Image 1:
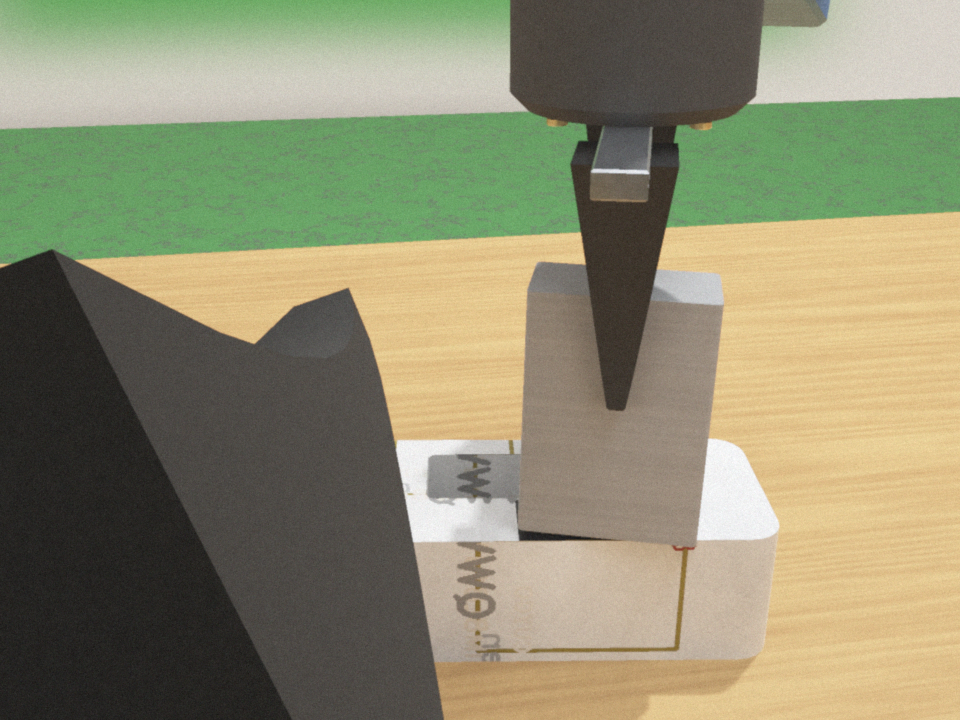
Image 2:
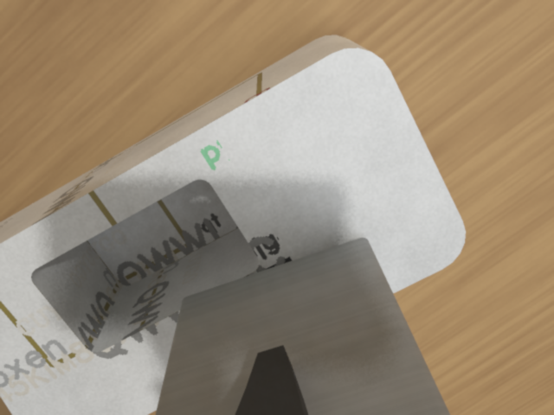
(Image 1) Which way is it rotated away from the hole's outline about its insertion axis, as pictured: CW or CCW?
CW
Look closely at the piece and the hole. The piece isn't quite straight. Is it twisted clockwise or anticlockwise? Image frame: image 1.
clockwise
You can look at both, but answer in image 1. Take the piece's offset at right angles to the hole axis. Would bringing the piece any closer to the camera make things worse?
Yes
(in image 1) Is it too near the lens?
Yes
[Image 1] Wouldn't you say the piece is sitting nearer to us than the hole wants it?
Yes
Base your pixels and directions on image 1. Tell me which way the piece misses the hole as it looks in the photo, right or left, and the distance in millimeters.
Right, 28.1 millimeters
